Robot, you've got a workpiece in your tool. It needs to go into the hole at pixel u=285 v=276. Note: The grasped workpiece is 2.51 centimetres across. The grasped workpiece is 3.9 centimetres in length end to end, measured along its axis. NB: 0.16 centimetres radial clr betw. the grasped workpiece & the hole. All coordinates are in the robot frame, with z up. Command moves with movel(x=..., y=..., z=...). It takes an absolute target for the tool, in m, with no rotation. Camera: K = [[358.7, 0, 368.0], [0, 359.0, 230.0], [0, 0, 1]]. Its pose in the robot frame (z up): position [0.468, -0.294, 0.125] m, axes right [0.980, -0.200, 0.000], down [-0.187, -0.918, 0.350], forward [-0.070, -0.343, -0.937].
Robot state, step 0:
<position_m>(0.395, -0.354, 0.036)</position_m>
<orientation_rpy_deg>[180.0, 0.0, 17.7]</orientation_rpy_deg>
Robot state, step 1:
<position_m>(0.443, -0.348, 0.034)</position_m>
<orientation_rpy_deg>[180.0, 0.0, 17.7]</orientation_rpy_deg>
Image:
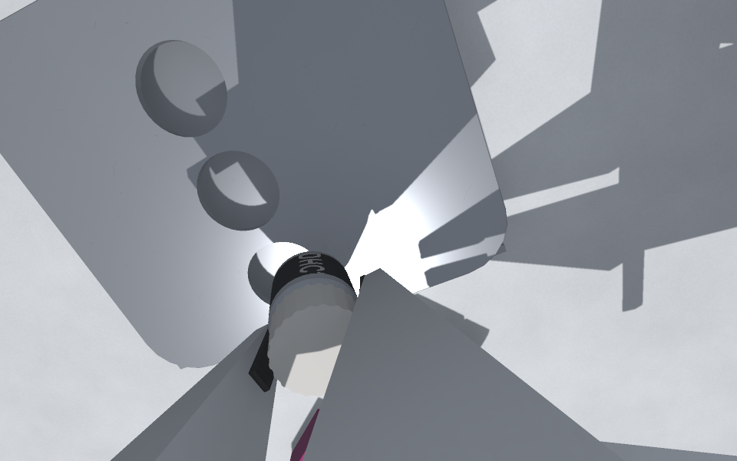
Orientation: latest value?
[180.0, 0.0, 17.7]
